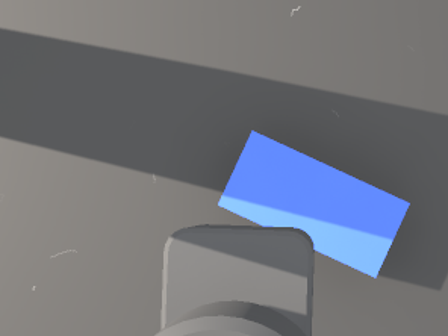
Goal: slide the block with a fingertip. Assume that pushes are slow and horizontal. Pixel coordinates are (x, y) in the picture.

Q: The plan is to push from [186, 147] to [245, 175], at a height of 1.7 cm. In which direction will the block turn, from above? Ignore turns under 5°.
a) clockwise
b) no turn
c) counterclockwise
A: b

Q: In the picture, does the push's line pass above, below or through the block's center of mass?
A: Through it

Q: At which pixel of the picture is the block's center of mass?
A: [314, 204]

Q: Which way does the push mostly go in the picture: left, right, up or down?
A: right
